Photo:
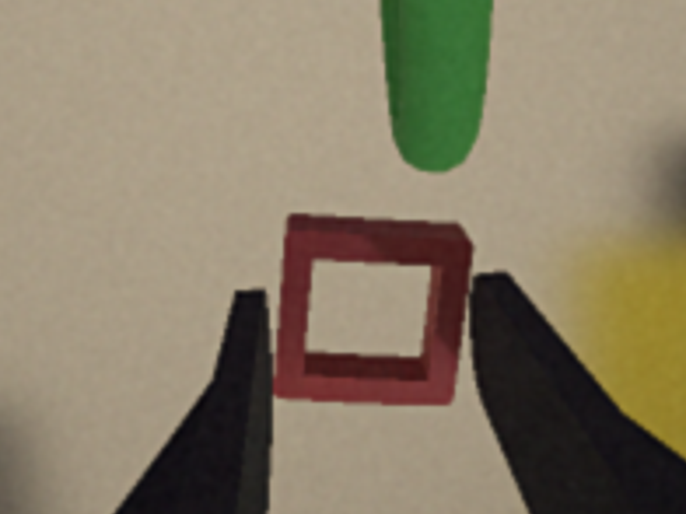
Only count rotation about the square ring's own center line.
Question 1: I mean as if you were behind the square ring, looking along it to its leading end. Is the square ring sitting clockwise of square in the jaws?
Yes

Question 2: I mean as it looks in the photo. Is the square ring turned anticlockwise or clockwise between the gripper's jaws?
Clockwise
